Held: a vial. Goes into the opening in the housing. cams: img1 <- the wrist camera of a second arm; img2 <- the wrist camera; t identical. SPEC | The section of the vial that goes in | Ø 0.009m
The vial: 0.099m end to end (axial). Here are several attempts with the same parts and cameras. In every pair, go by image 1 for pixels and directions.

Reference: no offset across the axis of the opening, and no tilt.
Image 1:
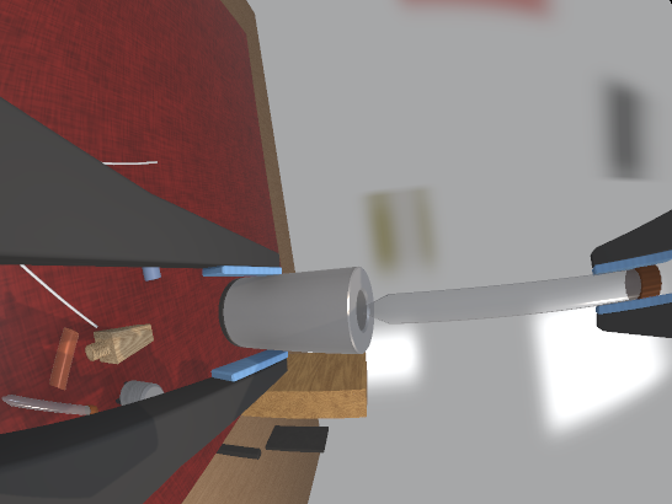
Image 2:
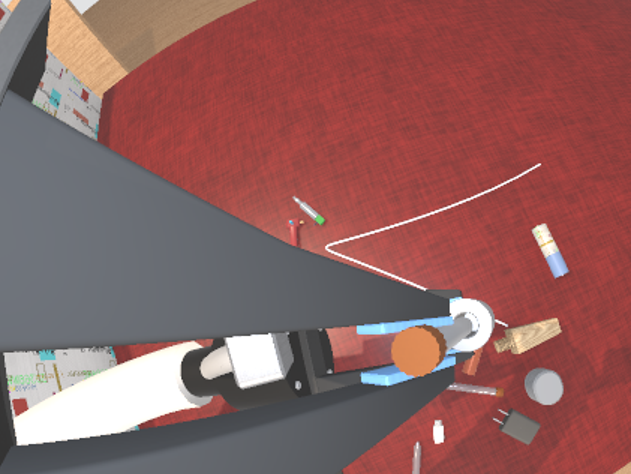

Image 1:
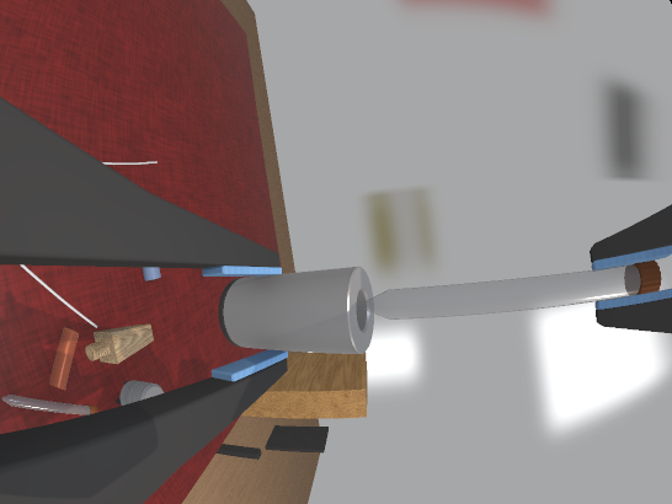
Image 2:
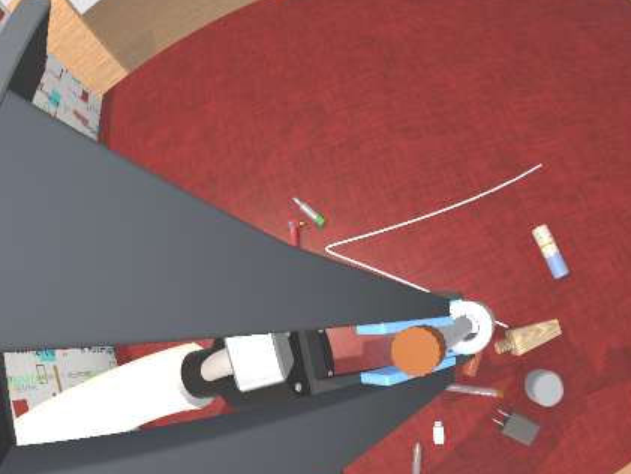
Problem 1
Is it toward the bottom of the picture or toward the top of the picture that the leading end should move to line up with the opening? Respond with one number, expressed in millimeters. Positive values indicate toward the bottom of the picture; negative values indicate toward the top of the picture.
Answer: 1

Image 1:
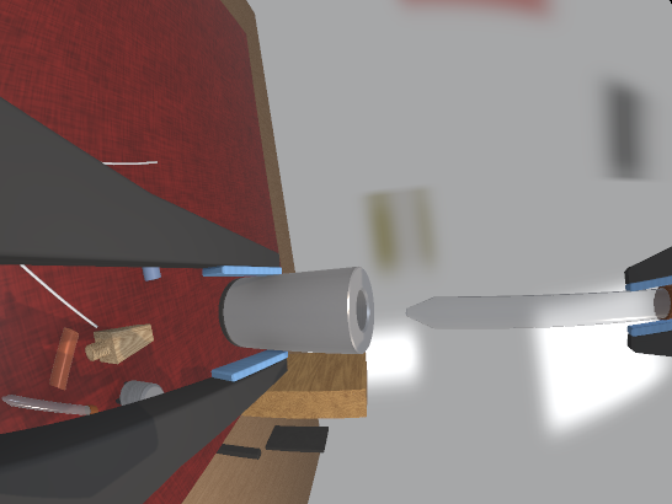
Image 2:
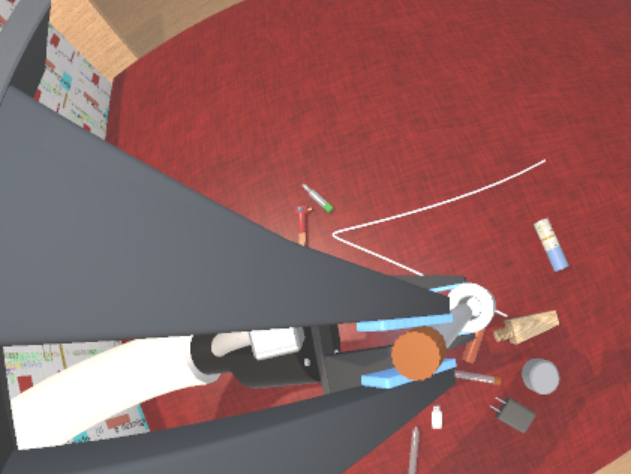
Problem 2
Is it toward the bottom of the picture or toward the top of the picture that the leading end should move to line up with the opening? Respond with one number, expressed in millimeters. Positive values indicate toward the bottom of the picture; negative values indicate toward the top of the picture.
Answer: -1

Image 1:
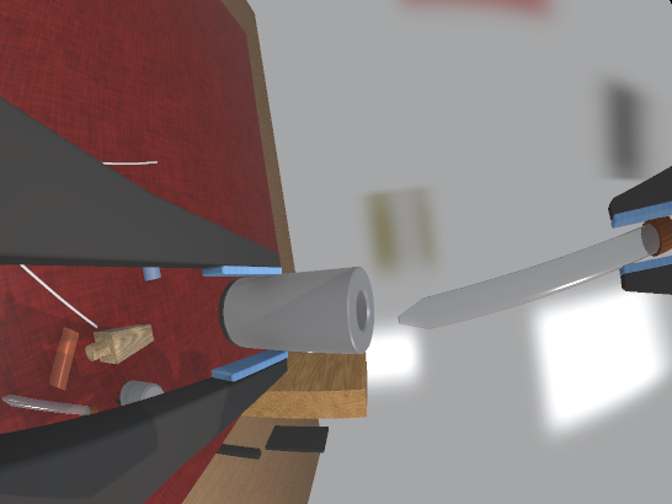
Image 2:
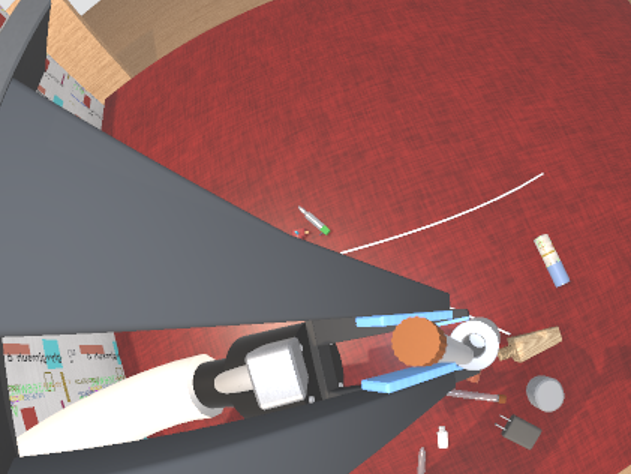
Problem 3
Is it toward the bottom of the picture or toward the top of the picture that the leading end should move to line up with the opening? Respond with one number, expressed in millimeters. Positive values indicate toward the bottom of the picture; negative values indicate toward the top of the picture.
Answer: -3

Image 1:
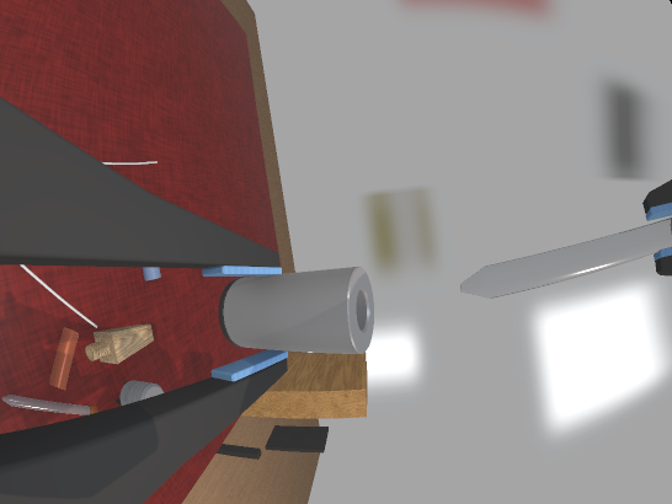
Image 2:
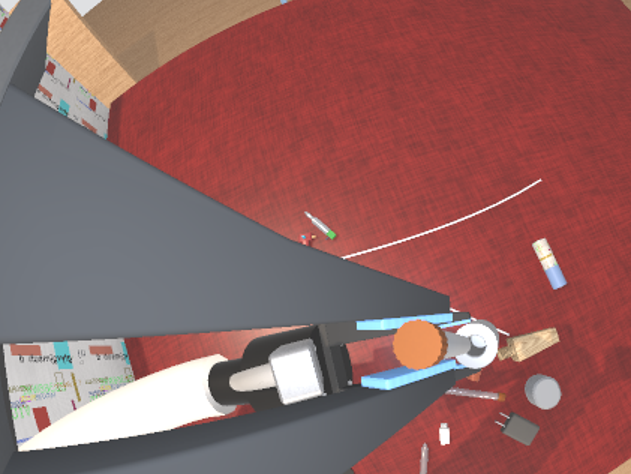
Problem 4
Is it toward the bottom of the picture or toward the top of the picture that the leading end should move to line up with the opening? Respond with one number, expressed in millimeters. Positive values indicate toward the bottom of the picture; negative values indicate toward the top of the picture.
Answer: 5

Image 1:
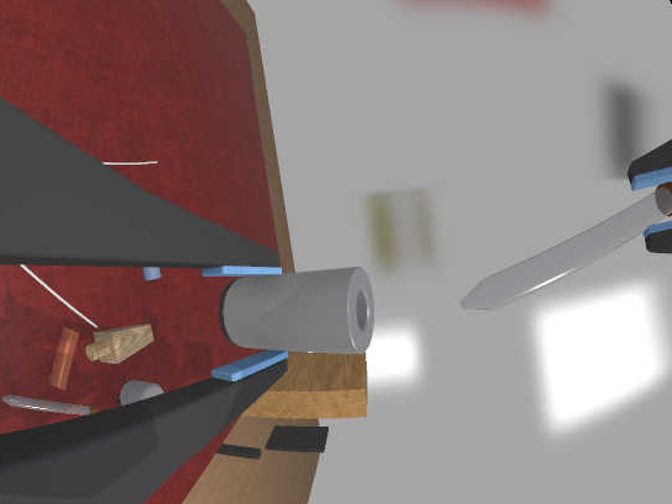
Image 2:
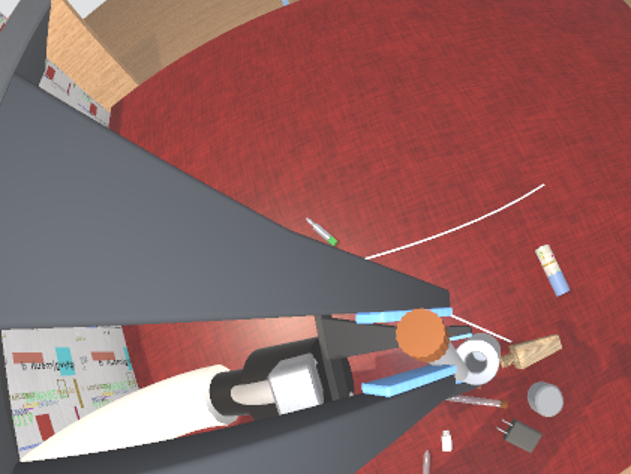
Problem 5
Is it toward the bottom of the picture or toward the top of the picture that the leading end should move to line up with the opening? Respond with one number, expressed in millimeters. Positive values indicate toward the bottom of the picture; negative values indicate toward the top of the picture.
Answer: 0
